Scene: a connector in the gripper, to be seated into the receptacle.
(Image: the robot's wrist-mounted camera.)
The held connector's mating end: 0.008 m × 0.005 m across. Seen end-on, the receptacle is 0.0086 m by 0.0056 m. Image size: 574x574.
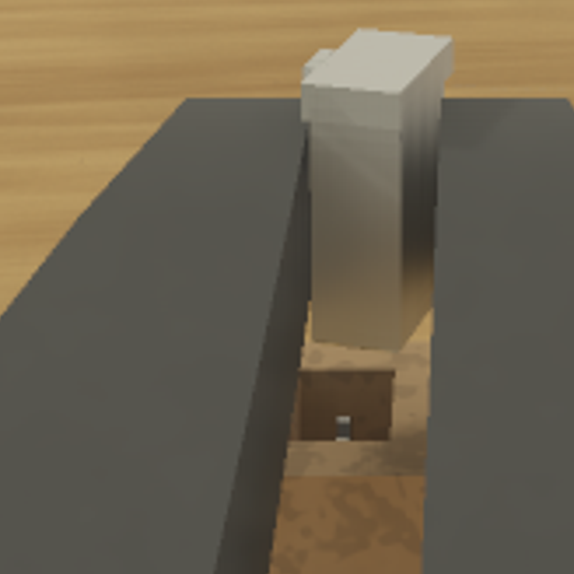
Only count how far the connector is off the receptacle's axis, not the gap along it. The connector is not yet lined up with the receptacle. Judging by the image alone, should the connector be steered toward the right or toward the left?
Toward the left
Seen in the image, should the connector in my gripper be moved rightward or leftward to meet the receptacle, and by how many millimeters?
Leftward, 2.1 mm
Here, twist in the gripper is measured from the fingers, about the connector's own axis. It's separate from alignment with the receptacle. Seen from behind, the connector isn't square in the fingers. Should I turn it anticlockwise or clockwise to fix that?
anticlockwise
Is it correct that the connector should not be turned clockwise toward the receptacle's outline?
Yes
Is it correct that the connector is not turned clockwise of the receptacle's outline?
No
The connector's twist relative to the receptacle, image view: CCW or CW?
CW
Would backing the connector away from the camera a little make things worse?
No
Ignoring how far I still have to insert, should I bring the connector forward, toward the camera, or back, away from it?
I should bring it back.
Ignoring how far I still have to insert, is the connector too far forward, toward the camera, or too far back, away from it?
It's too far forward.
